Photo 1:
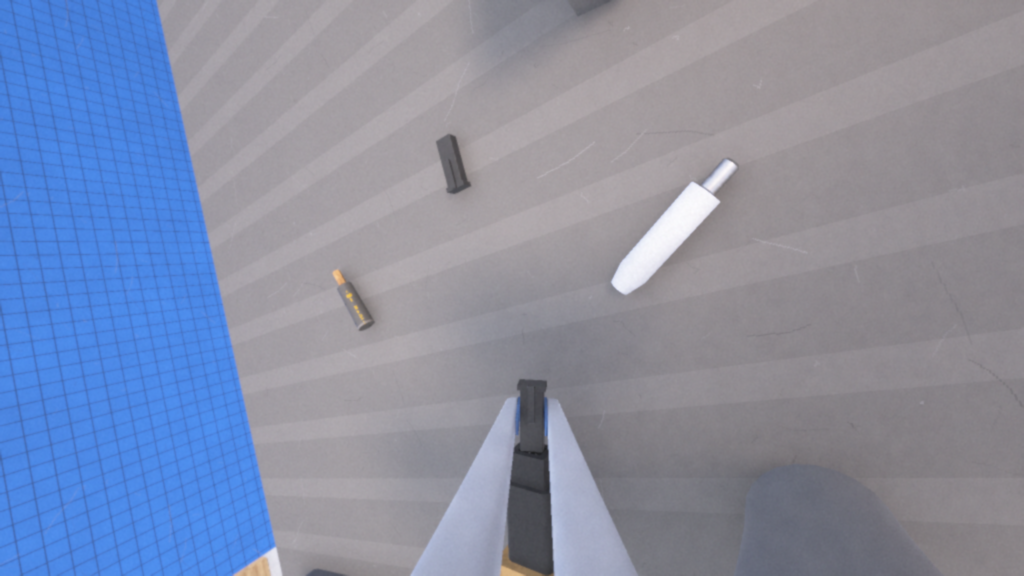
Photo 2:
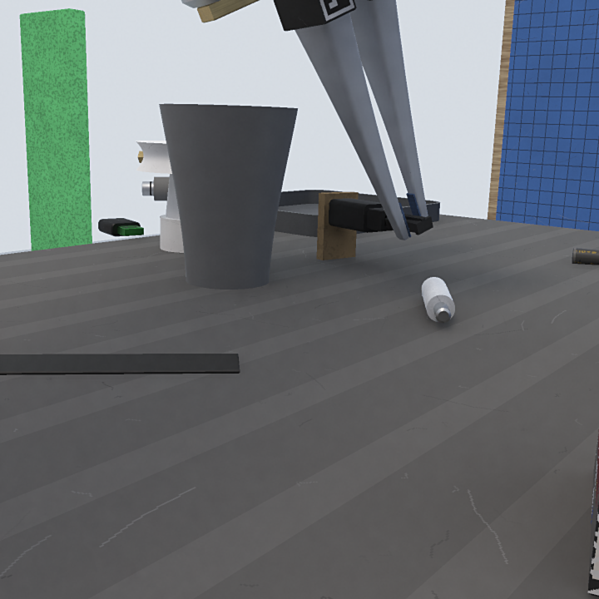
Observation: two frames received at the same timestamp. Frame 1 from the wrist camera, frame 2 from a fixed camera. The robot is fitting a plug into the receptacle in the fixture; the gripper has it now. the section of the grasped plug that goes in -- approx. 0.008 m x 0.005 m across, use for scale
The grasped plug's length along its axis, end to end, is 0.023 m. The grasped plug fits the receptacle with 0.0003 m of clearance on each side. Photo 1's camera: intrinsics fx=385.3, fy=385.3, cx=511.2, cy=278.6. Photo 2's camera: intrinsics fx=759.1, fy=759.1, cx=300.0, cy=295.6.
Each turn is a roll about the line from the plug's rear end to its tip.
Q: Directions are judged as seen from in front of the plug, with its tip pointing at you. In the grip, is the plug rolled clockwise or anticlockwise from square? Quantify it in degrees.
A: anticlockwise, 6°
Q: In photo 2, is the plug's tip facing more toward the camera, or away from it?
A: away
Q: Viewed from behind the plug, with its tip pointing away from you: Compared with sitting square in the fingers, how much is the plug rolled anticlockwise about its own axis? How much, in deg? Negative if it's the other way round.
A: -6
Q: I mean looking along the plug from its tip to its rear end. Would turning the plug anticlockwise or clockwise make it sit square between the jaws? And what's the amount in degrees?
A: clockwise, 6°
